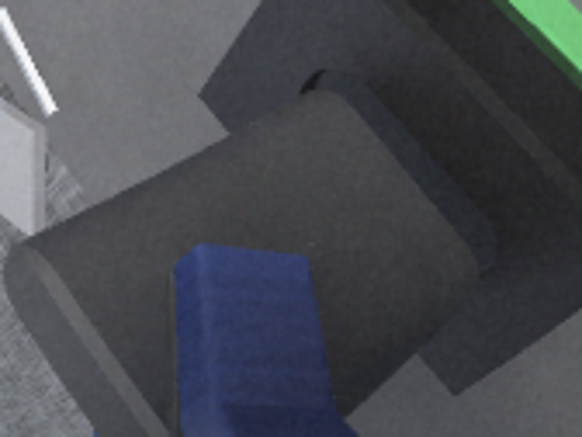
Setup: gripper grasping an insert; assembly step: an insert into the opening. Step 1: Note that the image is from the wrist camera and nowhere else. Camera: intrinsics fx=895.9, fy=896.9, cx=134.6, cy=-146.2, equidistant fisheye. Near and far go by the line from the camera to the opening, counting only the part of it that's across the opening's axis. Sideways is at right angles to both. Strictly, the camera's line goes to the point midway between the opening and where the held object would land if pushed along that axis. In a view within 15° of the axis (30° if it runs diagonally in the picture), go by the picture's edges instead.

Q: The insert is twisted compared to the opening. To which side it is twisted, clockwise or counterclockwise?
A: Clockwise
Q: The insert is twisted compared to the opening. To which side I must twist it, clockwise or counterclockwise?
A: Counterclockwise
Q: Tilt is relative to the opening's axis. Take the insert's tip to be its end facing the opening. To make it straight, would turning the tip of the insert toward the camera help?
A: No
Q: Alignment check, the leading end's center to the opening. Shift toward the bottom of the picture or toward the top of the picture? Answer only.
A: up
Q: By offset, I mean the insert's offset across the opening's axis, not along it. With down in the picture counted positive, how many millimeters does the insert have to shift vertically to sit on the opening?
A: -1.4 mm
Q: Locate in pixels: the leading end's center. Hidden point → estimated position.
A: (388, 195)
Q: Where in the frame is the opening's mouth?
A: (393, 178)
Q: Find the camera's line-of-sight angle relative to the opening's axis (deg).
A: 39
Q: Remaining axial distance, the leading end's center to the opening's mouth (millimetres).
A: 3.1 mm
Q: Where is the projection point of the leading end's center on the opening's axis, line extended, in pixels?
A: (380, 187)
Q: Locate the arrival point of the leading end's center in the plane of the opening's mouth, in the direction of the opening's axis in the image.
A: (400, 186)
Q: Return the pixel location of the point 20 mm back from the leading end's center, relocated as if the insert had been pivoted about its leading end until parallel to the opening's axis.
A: (292, 262)
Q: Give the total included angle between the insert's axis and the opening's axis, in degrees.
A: 5
